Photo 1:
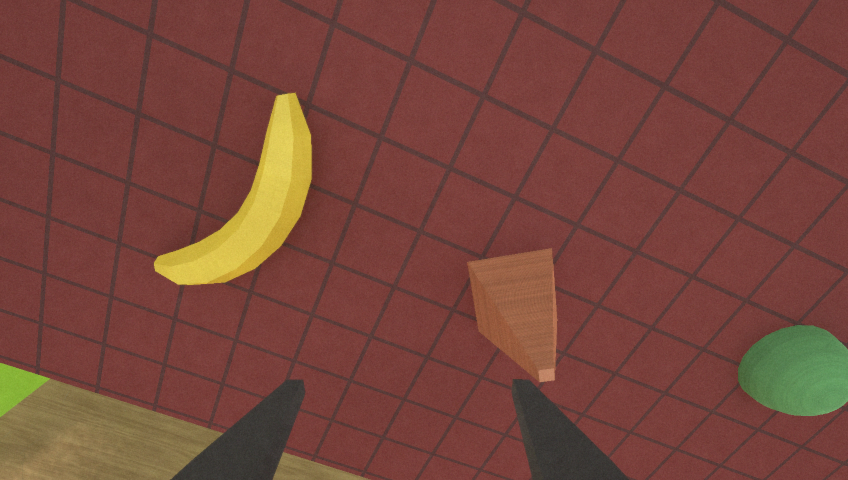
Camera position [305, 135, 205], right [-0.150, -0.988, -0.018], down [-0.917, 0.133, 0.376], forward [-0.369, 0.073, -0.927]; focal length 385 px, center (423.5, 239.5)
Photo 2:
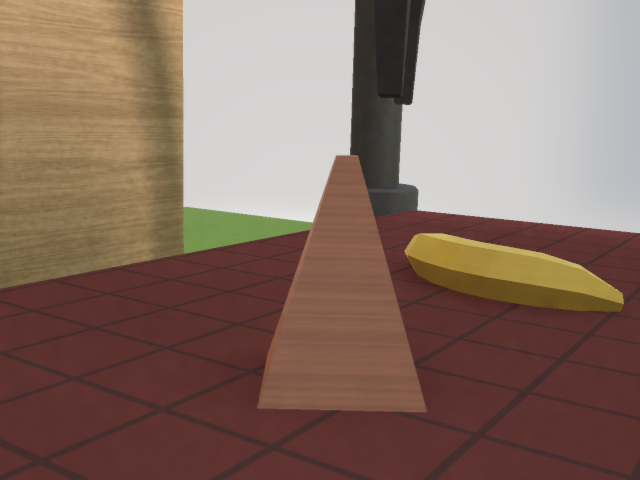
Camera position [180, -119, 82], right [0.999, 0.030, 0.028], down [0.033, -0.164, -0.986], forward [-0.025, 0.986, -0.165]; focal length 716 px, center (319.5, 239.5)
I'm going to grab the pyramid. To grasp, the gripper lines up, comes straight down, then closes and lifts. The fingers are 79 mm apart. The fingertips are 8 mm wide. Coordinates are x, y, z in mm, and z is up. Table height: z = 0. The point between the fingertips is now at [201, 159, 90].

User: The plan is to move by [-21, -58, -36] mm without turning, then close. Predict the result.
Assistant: It's held firmly, and lifts cleanly.

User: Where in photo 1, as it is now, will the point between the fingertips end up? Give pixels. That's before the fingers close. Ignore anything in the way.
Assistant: [539, 351]
